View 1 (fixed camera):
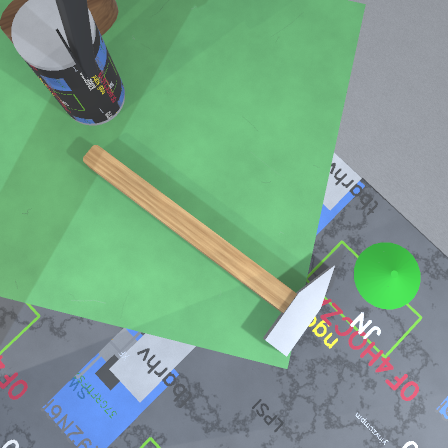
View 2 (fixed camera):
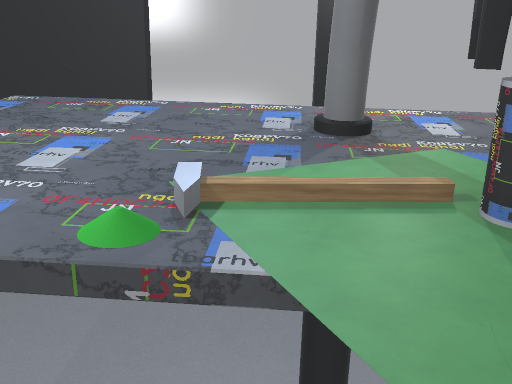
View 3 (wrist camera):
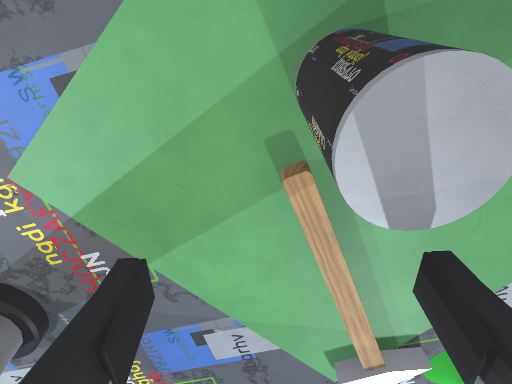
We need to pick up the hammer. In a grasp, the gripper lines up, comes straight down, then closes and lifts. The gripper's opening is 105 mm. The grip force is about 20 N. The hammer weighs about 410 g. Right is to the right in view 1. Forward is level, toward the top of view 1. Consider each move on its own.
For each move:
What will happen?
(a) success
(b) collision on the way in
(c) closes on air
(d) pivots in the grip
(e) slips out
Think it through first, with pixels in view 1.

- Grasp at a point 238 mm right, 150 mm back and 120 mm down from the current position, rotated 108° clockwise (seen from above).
Open fingertips: (296, 250) and (324, 359)
Their height above the table: 10 mm
Way in: clear.
The fingers overlap it by 14 mm from their tips.
Width at the pads: 39 mm
Once gripped, the pads press on it about 10° from head-on.
Weight: about 410 g
Center of mass: (281, 300), 27 mm horizontally from the middle of where it's gripped
The pads can hold that.
Answer: a

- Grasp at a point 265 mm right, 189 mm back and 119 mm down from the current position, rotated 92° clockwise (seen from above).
Open fingertips: (311, 297) and (369, 397)
Their height above the table: 11 mm
Way in: a finger hits the hammer at (323, 291).
Answer: b
